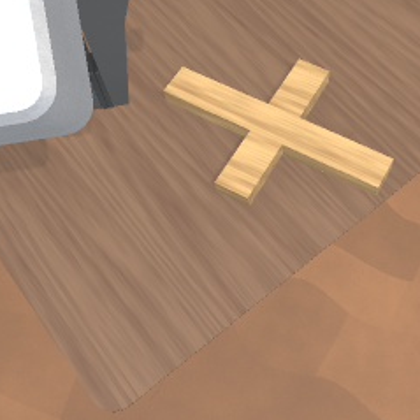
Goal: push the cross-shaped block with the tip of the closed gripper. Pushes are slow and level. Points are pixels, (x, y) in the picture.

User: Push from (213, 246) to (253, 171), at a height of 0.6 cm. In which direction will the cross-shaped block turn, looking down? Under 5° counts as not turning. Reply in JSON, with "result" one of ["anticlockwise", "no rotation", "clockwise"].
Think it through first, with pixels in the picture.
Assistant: In the picture, it goes mostly up.
The center of mass is at (275, 128).
The push's line passes through the center of mass.
Pushing up, through the center of mass, slides it with almost no turn.
Answer: {"result": "no rotation"}
